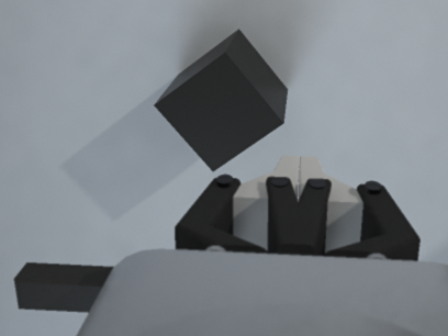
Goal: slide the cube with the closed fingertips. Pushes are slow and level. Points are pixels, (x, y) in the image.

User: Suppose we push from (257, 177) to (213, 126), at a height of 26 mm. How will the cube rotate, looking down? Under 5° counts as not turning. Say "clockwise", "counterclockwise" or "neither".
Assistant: clockwise
